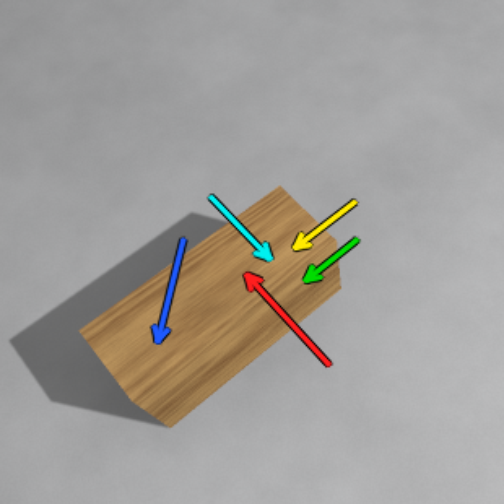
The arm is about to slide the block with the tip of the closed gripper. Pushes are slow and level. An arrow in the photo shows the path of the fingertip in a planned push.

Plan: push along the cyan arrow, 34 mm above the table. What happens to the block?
It slides, and turns clockwise by about 25° (seen from above).
